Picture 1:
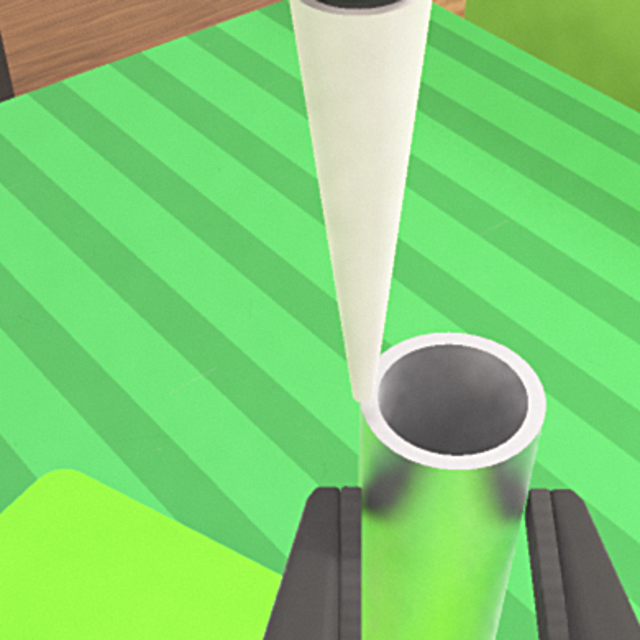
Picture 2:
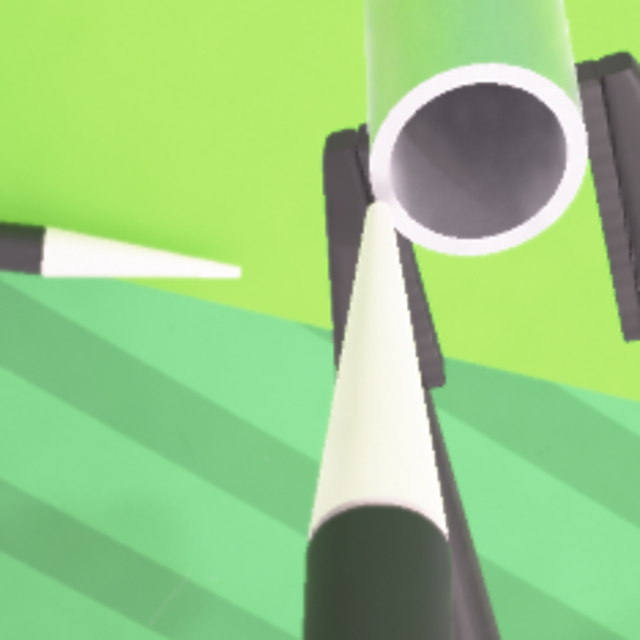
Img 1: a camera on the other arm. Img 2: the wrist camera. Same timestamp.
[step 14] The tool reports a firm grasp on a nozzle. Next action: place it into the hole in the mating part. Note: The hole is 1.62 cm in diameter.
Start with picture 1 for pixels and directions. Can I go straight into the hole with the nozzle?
Not yet. Shift the nozzle 9.5 mm right and 2.0 mm away from the camera. Then slide it straight in.
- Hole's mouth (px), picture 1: (452, 397)
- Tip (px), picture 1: (363, 394)
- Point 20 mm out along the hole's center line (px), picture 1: (470, 253)
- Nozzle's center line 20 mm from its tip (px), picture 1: (362, 247)
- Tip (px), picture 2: (378, 211)
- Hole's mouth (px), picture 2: (477, 163)
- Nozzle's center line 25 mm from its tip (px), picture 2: (378, 380)
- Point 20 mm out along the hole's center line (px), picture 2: (491, 293)
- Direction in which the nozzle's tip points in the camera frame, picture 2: [0.10, -0.76, 0.64]
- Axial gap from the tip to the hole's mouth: 1.6 mm
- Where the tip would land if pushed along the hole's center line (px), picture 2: (378, 201)
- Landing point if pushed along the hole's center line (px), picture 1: (362, 405)
